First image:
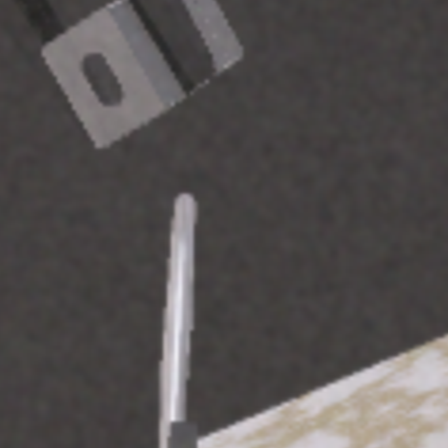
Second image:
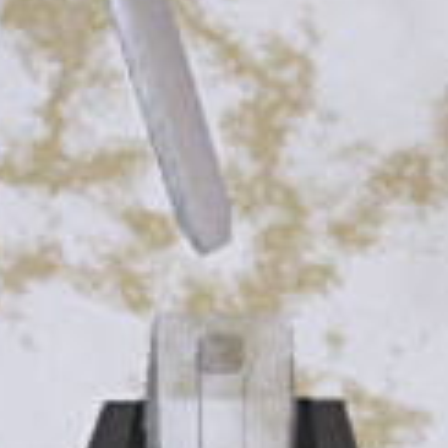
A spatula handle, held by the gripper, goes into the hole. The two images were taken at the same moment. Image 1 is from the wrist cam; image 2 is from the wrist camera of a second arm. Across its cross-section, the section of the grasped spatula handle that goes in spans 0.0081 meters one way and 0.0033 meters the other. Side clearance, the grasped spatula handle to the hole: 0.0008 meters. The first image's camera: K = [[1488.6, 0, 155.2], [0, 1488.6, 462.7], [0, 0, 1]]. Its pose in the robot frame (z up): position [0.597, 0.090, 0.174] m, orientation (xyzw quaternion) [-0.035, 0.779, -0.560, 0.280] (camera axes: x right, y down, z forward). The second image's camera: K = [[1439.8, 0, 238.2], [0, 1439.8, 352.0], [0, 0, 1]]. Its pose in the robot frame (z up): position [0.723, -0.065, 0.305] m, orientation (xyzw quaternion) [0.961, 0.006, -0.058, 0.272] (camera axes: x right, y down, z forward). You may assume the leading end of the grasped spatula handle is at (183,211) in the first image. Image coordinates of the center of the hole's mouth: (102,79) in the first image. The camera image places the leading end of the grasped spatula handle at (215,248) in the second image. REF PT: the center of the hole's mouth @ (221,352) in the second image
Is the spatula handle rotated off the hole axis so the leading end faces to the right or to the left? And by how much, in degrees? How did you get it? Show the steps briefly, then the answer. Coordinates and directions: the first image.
Leading end at (183,211)
50 mm back along its center line: (178,311)
If it were straight, that would be at (69,313)
The difference has a component of 103.3 px to the right
At about 6.71 px/mm, that's 103.3 / 6.71 = 15.4 mm
Its tail end leans asin(15.4 / 50) = 18° that way, so its leading end points to the left
Answer: 18° left
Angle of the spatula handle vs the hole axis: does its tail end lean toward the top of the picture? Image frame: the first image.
yes
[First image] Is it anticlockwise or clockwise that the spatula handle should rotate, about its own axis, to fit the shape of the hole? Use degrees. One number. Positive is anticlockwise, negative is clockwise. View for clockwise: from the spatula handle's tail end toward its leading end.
39
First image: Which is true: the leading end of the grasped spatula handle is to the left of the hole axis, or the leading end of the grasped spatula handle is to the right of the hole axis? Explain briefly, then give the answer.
Leading end at (183,211), hole at (102,79)
Gap along the axis ≈ 0.5 mm
Pushed straight in, it lands at (184,210)
Its miss has a component of 82.7 px to the right
Scale that way ≈ 5.6 px/mm
Offset = 82.7 / 5.6 = 14.8 mm
Answer: right
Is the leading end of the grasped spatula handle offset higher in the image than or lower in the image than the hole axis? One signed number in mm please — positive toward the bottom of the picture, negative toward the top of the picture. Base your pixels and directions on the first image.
20.8
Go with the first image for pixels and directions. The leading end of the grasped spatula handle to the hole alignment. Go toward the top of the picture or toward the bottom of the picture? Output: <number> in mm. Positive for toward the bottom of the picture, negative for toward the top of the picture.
-20.8
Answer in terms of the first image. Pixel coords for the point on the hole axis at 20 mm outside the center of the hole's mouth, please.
(54,107)
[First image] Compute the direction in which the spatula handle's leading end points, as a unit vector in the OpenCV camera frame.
[0.03, -0.43, 0.90]
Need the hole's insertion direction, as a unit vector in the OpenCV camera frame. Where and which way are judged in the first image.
[0.34, -0.43, 0.84]
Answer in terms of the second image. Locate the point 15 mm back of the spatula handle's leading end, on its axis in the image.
(177,125)
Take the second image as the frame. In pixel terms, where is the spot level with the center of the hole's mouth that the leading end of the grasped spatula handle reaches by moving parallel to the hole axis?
(215,252)
